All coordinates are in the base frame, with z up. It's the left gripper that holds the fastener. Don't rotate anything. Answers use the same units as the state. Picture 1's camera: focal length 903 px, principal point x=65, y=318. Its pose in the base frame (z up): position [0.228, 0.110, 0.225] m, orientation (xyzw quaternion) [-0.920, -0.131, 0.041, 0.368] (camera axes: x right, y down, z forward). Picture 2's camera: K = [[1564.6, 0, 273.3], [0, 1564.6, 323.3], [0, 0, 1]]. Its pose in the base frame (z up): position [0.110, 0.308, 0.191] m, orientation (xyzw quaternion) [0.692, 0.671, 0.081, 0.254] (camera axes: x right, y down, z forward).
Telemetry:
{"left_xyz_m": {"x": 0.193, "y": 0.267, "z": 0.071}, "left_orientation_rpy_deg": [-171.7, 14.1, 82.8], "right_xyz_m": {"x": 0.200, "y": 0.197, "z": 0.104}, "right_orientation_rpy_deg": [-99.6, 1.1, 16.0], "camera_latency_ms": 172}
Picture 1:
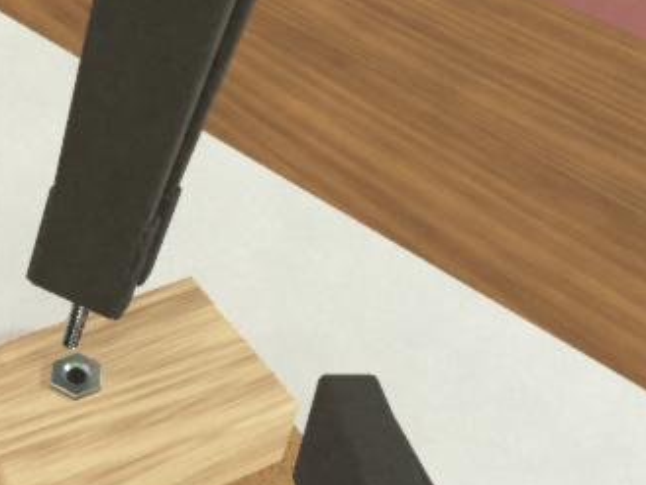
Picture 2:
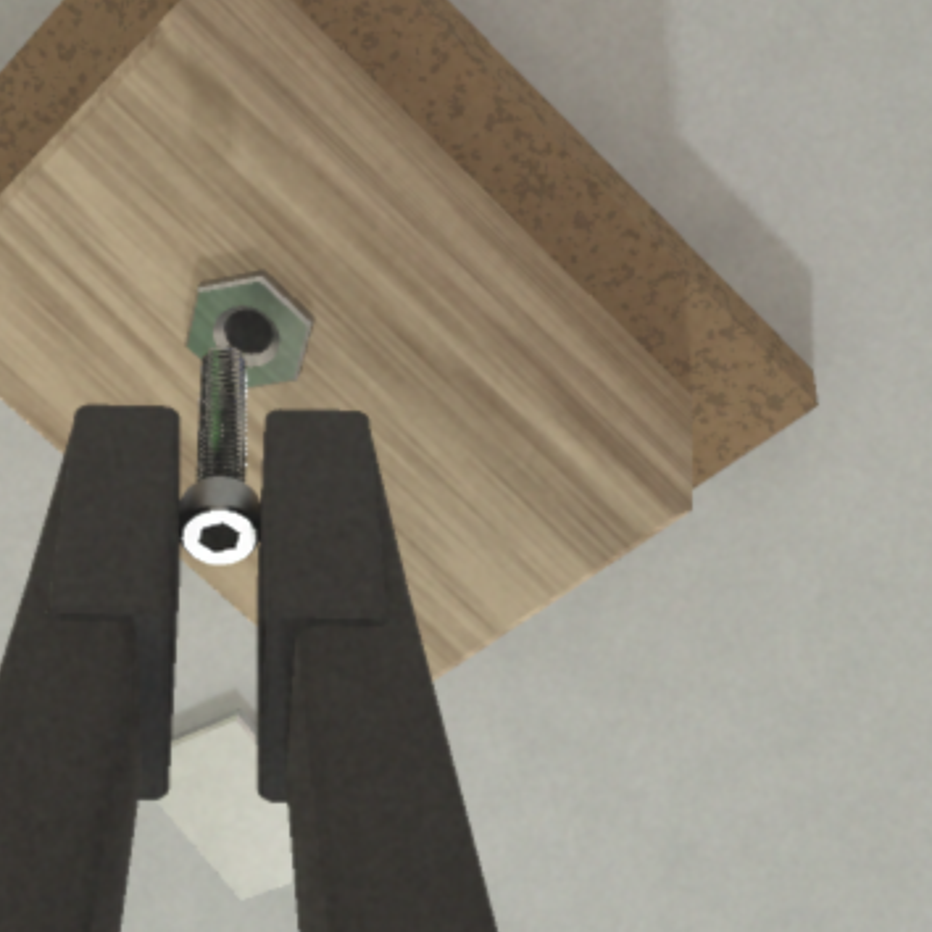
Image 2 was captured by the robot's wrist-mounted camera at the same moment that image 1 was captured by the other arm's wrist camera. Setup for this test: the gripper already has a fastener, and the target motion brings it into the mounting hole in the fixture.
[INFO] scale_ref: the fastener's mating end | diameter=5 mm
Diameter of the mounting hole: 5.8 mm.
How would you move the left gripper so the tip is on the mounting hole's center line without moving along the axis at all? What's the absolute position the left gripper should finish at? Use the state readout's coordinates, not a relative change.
{"x": 0.196, "y": 0.267, "z": 0.071}
